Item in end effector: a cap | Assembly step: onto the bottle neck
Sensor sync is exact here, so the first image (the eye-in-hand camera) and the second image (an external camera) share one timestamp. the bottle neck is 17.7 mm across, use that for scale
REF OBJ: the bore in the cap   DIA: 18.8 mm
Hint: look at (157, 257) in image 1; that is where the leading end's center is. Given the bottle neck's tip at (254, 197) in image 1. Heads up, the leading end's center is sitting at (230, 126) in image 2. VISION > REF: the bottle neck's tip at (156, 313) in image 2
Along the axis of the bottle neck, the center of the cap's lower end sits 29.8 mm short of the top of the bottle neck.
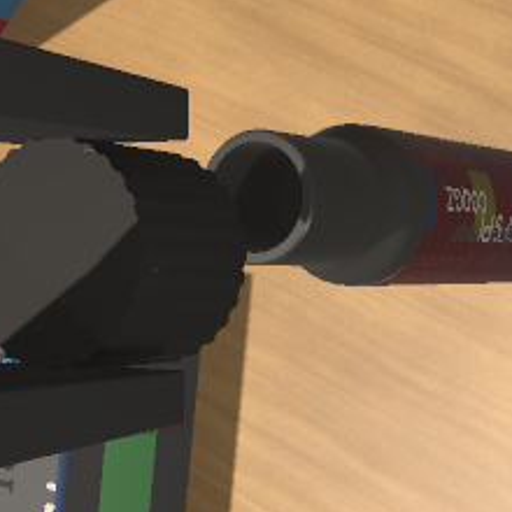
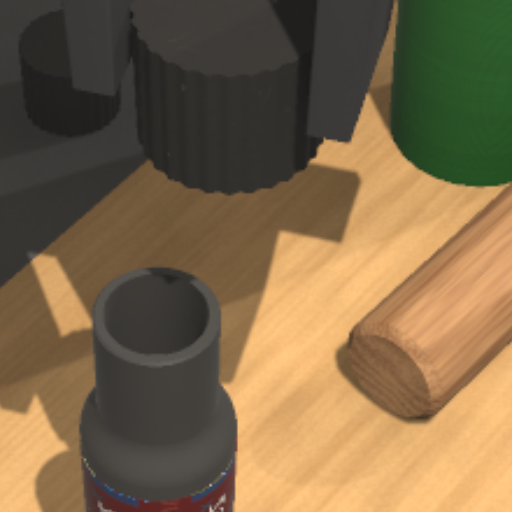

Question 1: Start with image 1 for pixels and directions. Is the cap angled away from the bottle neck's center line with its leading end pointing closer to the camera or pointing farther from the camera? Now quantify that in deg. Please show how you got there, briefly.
If it were straight, the cap would be seen about 36° from end-on
It's seen about 36° from end-on
Its tail end leans 36 - 36 = 0°
=> 0°
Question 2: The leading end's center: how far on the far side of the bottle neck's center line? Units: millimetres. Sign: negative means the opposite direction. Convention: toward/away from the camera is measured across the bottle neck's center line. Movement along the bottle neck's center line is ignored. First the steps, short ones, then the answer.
Image 1: leading end at (157, 257), bottle neck at (254, 197)
Image 2: leading end at (230, 126), bottle neck at (156, 313)
Let g be the gap along the axis, d the offset away from image 1's camera, and s the offset downward in image 1
s ≈ 7.6 mm
In image 1 it looks 10.0 mm out along the axis: 0.54 g + 0.84 d - 0.03 s = 10.0
In image 2 it looks 22.5 mm out along the axis: 0.65 g - 0.71 d - 0.26 s = 22.5
Solving: g = 29.9 mm, d = -7.1 mm
=> -7.1
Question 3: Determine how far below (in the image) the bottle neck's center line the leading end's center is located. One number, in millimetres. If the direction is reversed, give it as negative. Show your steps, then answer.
Leading end at (157, 257), bottle neck at (254, 197)
Gap along the axis ≈ 29.8 mm
Pushed straight on, it lands at (298, 259)
Its miss has a component of 59.8 px down in the image
Scale that way ≈ 7.83 px/mm
Offset = 59.8 / 7.83 = 7.6 mm
=> +7.6
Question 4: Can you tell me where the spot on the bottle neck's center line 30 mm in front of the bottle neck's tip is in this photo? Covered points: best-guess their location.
(108, 185)
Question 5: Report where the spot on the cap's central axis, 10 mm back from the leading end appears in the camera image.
(99, 255)
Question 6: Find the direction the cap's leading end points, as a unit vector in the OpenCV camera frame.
[0.50, 0.04, 0.87]
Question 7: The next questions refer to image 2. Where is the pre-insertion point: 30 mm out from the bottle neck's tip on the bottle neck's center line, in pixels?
(153, 150)
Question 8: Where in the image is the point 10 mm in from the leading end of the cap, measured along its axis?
(231, 62)
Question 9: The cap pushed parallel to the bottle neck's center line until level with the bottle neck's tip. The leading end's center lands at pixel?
(225, 290)
